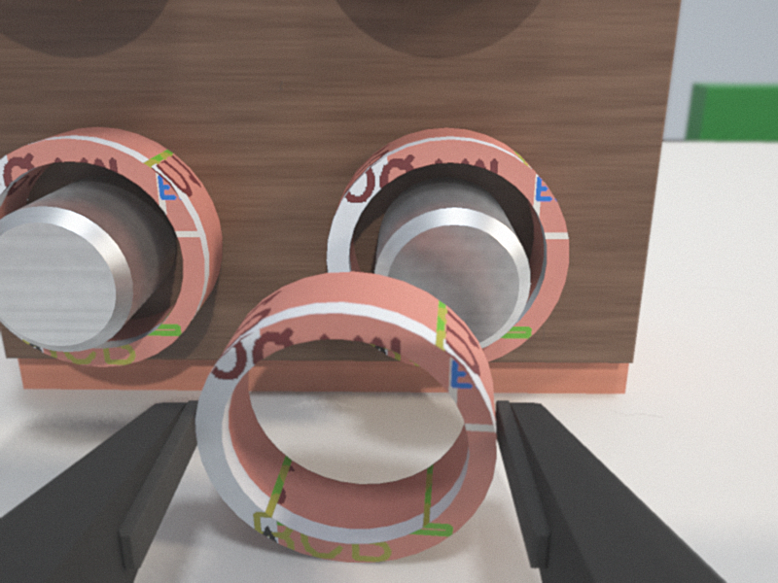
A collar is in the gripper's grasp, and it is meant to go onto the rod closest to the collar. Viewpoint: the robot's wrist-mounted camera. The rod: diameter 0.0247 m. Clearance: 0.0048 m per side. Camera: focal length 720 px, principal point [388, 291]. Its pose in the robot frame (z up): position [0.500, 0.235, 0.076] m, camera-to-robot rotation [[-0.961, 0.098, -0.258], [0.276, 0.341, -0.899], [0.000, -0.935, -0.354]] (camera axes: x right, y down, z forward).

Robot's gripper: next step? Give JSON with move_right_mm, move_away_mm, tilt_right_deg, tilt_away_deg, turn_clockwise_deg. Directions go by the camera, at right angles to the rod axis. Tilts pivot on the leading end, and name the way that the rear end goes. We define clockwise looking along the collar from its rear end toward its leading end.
{"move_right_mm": 14.9, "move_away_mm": -15.0, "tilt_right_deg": 5, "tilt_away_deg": -4, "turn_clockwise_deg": 0}
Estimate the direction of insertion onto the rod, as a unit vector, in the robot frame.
[-0.29, -0.96, 0.00]
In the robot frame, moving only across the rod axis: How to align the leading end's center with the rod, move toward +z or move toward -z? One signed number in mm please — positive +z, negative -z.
15
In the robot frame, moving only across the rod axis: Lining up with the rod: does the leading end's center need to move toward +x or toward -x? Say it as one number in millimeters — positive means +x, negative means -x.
-14
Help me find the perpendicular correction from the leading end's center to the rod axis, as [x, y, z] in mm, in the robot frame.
[-14.1, 4.3, 15.2]
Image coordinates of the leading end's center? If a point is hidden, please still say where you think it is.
[357, 395]
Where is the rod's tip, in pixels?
[452, 288]
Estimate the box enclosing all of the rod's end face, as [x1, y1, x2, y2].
[387, 225, 519, 348]
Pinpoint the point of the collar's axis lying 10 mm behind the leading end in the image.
[347, 433]
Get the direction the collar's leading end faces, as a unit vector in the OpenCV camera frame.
[0.10, -0.42, 0.90]
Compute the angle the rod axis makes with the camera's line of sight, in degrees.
21
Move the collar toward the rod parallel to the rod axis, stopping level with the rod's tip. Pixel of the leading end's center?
[359, 375]
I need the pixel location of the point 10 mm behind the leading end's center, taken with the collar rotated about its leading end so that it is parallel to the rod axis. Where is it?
[353, 429]
